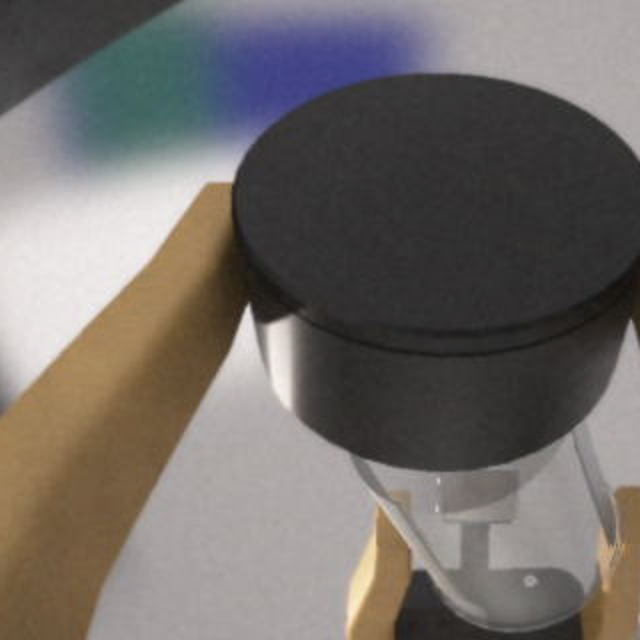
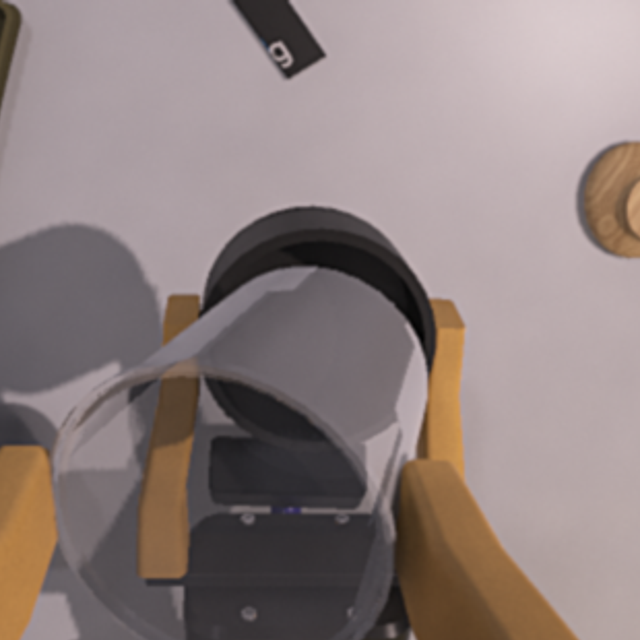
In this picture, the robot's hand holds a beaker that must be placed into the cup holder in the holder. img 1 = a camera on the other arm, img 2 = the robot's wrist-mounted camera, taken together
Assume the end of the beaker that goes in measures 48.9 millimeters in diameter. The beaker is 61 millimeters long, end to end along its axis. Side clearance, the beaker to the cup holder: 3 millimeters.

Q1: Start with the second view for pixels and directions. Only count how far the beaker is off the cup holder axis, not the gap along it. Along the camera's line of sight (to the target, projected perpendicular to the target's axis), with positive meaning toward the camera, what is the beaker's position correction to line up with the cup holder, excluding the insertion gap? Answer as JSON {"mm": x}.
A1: {"mm": -6.4}
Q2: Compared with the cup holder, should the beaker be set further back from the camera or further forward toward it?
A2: Further back
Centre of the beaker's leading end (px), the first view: (457, 408)
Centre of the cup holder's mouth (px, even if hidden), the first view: (439, 316)
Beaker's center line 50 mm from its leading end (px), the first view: (512, 518)
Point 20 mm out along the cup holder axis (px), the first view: (436, 388)
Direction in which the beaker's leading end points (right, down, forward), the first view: [-0.28, -0.71, -0.65]
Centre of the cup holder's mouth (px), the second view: (318, 346)
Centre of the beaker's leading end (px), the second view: (312, 379)
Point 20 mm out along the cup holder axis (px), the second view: (325, 377)
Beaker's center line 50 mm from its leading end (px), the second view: (233, 499)
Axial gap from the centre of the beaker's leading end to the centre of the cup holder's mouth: 33.7 mm
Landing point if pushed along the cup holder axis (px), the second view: (301, 325)
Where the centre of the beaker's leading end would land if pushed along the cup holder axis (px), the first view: (465, 293)
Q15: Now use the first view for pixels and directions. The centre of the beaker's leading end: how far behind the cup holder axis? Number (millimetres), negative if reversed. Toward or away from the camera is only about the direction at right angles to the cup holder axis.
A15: +5.6
